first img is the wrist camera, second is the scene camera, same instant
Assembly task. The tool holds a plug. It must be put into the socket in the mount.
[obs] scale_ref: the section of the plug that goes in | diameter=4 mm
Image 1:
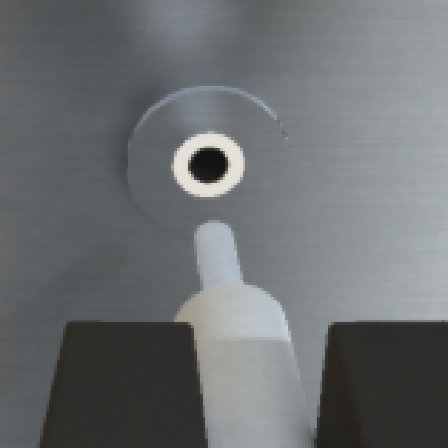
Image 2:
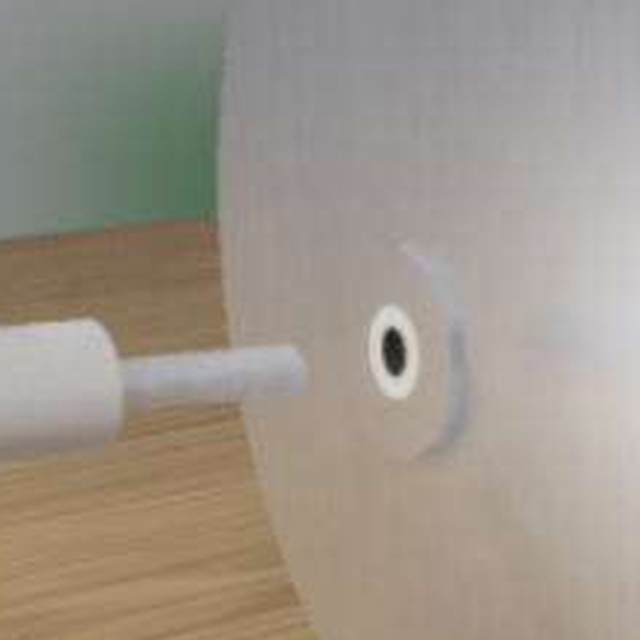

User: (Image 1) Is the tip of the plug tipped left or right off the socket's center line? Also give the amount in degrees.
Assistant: 0.0 degrees
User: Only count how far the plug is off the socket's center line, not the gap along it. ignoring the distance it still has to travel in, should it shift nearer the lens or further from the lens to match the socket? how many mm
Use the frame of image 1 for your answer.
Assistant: nearer the lens, 2.6 mm
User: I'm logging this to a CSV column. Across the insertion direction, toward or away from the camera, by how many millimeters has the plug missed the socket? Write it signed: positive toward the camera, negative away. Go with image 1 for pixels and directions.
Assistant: -2.6
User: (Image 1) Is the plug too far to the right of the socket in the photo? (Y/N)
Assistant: N
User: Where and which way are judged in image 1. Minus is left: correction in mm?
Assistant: 0.8 mm
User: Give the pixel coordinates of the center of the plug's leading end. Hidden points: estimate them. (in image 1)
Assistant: (213, 235)
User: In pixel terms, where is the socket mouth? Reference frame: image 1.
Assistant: (208, 165)
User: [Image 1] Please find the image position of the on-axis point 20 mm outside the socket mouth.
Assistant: (226, 259)
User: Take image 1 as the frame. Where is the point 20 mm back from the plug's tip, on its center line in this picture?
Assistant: (231, 344)
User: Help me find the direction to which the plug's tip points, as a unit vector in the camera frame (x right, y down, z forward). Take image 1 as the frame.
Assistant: [-0.03, -0.36, 0.93]
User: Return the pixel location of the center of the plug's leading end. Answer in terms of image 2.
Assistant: (297, 369)
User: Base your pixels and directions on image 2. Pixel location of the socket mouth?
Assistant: (394, 352)
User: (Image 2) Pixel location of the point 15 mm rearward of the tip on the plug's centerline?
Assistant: (128, 384)
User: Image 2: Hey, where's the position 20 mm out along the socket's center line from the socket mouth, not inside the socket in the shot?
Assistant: (177, 371)
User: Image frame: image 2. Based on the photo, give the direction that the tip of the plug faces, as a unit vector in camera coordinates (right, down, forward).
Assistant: [0.94, -0.05, 0.35]
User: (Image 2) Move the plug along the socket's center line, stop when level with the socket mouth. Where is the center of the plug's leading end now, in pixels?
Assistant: (411, 358)
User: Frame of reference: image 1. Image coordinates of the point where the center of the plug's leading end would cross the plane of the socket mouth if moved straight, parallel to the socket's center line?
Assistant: (204, 187)
